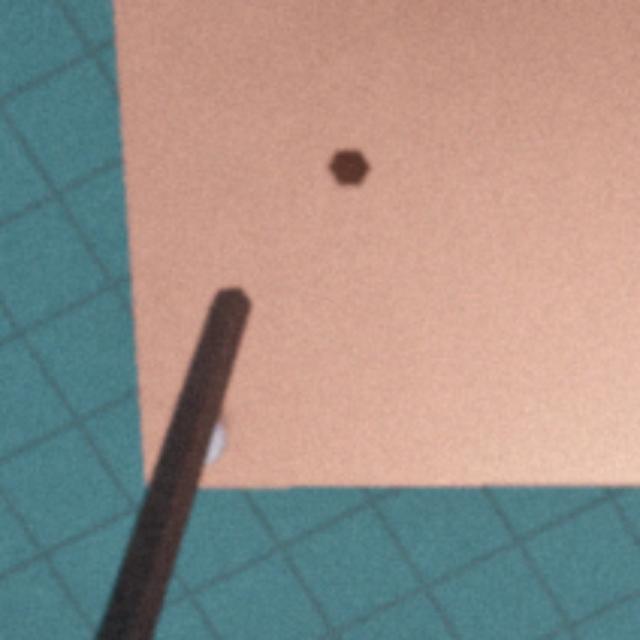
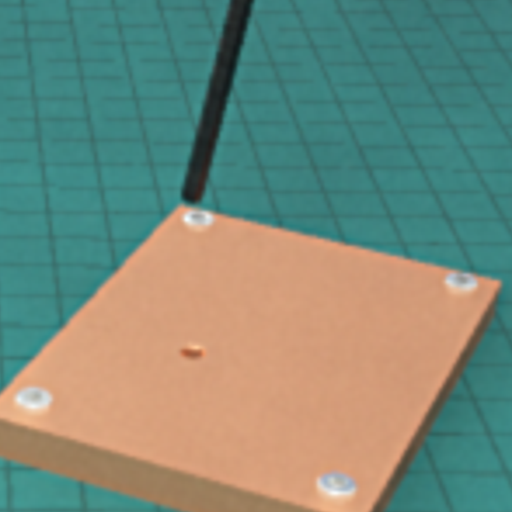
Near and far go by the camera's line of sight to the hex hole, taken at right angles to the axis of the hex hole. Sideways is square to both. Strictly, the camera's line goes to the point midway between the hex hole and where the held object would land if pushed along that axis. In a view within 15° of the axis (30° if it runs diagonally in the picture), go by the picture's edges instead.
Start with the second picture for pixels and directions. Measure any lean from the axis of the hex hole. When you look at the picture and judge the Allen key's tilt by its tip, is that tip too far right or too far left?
The tip is too far left.
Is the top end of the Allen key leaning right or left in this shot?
Right.
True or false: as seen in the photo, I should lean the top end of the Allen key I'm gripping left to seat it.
True
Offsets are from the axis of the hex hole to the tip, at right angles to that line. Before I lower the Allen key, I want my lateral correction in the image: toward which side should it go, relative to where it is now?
The right.
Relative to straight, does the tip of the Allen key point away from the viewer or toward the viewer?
away
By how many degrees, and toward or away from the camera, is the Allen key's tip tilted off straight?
2 degrees, away from the camera.
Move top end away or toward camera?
away
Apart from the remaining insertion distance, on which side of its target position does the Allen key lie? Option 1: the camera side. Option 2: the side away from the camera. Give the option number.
2
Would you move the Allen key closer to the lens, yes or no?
Yes
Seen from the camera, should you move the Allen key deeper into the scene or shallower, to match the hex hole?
Shallower
